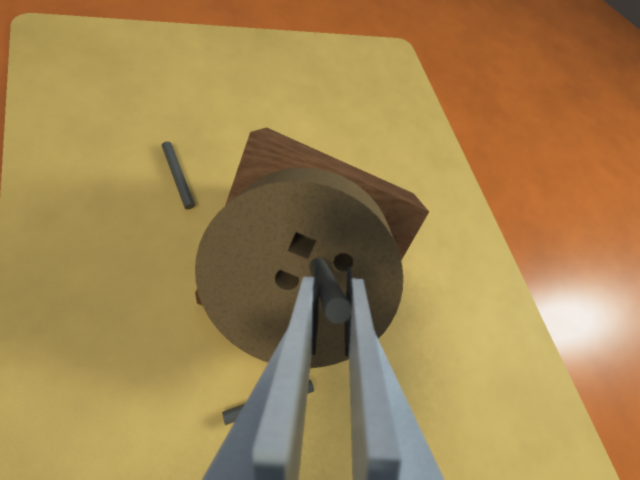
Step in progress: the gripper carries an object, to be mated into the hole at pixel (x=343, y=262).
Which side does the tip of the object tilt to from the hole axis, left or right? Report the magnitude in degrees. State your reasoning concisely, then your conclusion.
Tip at [317, 266]
50 mm back along its center line: [336, 305]
If it were straight, that would be at [307, 339]
The difference has a component of 26.4 px right
At about 3.46 px/mm, that's 26.4 / 3.46 = 7.6 mm
Its rear end leans asin(7.6 / 50) = 9° that way, so its tip points left
Final answer: Left, 9°
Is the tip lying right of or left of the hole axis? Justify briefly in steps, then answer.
Tip at [317, 266], hole at [343, 262]
Gap along the axis ≈ 4.4 mm
Pushed straight in, it lands at [318, 262]
Its miss has a component of 24.8 px left
Scale that way ≈ 2.29 px/mm
Offset = 24.8 / 2.29 = 10.8 mm
Final answer: Left
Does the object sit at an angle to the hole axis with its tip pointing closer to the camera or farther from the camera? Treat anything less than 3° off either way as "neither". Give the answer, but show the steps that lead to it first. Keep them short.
Tip at [317, 266]
50 mm back along its center line: [336, 305]
If it were straight, that would be at [307, 339]
The difference has a component of 31.6 px closer to the camera
At about 2.95 px/mm, that's 31.6 / 2.95 = 10.7 mm
Its rear end leans asin(10.7 / 50) = 12° that way, so its tip points farther from the camera
Final answer: Farther
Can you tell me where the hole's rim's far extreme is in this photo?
[342, 272]
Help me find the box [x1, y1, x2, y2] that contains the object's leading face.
[309, 258, 326, 274]
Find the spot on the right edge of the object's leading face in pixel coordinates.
[326, 266]
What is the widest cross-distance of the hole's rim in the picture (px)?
20 px
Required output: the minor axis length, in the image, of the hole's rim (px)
18 px
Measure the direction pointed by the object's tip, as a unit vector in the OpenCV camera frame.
[-0.11, -0.15, 0.98]
